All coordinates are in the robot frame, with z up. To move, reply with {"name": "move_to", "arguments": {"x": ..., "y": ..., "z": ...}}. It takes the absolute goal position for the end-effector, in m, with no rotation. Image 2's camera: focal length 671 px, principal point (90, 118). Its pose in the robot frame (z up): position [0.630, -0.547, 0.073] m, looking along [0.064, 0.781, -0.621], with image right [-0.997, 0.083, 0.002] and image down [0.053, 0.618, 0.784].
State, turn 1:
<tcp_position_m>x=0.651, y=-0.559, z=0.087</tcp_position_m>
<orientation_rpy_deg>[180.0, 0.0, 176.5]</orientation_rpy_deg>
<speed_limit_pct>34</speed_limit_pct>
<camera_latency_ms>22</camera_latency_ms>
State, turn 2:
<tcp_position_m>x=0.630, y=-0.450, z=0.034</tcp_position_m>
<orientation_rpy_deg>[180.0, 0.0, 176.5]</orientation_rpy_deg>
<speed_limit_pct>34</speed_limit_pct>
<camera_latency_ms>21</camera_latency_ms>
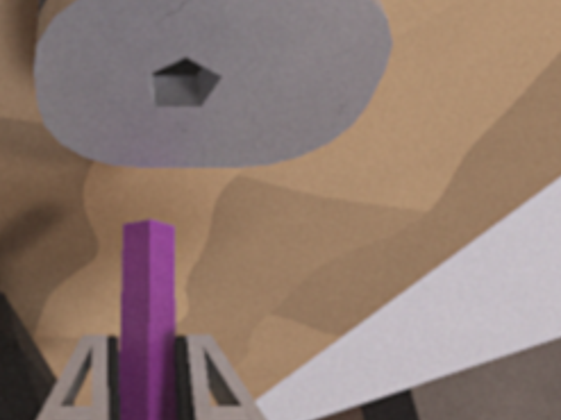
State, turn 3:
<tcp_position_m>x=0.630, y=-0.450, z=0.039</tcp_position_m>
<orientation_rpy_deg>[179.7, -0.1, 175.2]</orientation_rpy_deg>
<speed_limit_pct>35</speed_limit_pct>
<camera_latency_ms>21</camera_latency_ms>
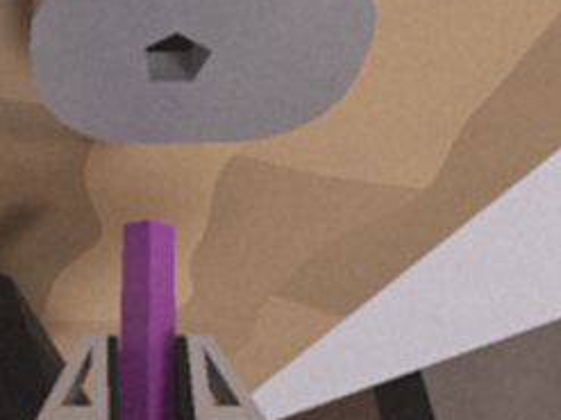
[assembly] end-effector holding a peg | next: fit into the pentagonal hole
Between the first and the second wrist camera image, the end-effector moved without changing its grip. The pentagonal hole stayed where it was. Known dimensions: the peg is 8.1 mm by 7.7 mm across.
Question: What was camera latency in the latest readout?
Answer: 21 ms
